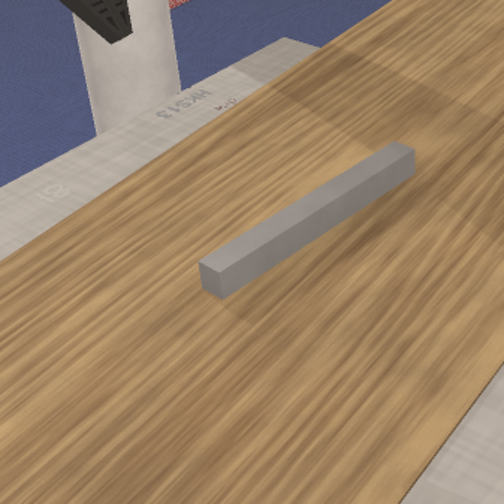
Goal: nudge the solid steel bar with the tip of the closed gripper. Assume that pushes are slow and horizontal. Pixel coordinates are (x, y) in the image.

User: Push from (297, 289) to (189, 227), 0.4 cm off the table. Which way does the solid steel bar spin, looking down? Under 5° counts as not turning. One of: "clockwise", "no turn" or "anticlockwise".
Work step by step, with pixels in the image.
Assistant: In the image, it goes mostly left.
The center of mass is at (315, 213). Projected to the push's height, it's at (316, 220).
The push's line passes below the center of mass.
Pushing left, below the center of mass, turns it clockwise.
Answer: clockwise
